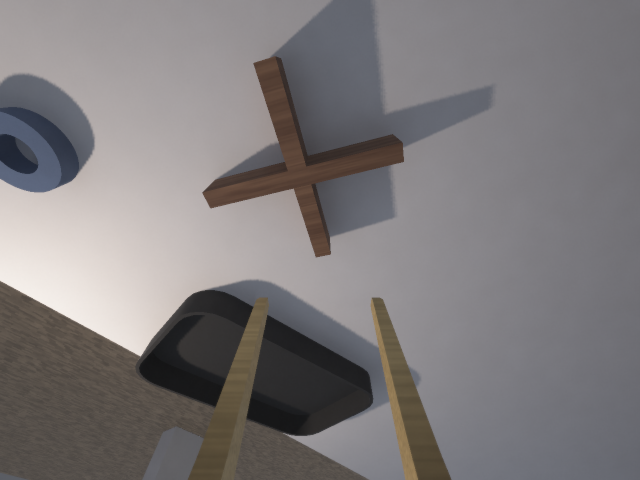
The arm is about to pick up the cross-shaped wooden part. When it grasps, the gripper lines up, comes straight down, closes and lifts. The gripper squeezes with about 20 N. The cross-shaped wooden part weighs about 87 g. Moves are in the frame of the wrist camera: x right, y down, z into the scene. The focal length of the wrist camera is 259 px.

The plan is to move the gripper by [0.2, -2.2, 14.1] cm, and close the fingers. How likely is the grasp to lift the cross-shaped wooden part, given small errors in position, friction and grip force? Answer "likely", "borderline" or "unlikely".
likely

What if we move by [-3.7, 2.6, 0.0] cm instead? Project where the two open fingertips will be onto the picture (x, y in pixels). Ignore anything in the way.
[189, 356] and [292, 356]

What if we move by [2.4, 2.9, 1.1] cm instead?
[319, 352] and [413, 352]
